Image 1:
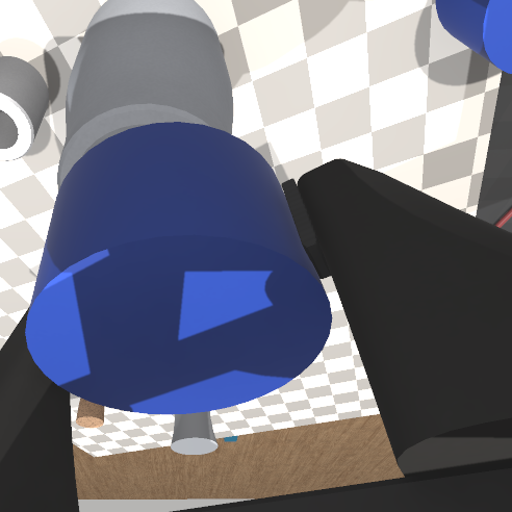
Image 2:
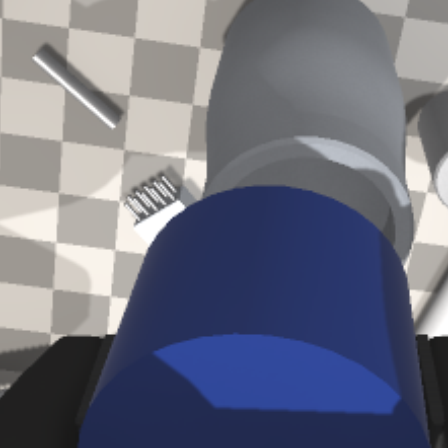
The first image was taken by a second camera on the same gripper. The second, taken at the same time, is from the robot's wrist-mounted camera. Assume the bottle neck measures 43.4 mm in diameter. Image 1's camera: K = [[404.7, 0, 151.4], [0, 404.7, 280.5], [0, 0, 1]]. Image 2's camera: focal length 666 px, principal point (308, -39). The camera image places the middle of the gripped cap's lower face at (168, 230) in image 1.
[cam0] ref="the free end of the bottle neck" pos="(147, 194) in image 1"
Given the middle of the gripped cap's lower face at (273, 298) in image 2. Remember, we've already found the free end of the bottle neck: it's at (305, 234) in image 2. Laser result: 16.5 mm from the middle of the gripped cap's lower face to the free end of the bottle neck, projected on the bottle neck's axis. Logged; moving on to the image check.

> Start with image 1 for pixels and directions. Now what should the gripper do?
Move the gripped cap 4.8 mm left and 2.8 mm farther from the camera. Then push it straight on.
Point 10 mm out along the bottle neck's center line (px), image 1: (146, 221)
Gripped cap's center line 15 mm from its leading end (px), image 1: (172, 283)
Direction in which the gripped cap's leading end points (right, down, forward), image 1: [-0.02, -0.73, 0.69]
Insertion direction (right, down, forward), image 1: [0.01, -0.74, 0.67]
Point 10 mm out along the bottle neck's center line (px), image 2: (305, 272)
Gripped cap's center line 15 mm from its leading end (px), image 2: (264, 376)
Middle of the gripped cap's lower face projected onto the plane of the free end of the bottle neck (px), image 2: (277, 233)
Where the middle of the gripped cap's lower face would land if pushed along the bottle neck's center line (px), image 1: (167, 184)
